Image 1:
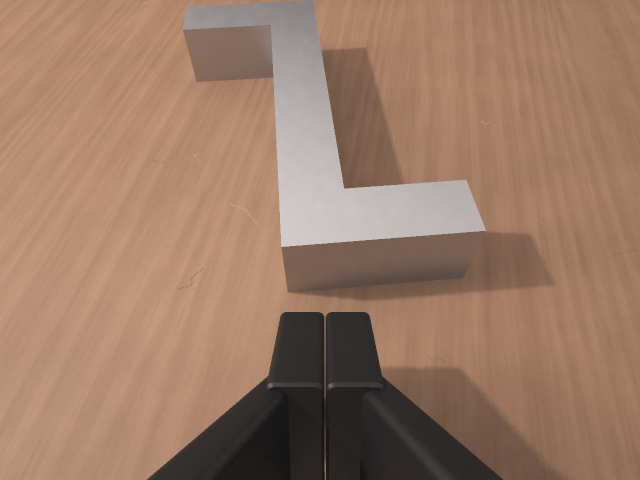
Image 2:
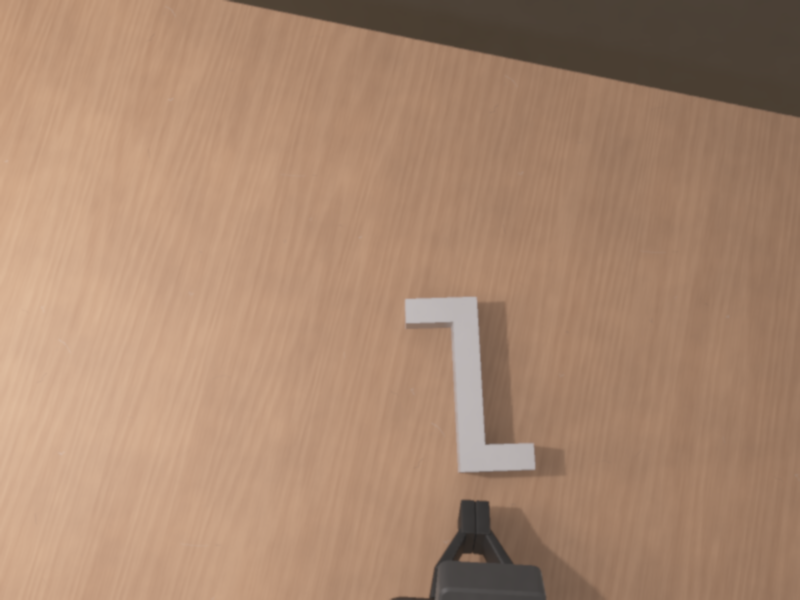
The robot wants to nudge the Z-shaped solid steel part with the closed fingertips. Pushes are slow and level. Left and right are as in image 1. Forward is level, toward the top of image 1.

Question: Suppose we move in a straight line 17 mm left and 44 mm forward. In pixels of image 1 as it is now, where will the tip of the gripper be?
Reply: (263, 210)

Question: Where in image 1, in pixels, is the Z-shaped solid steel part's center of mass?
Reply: (302, 120)

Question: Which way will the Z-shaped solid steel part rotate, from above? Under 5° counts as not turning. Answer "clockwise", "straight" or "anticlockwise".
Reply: clockwise
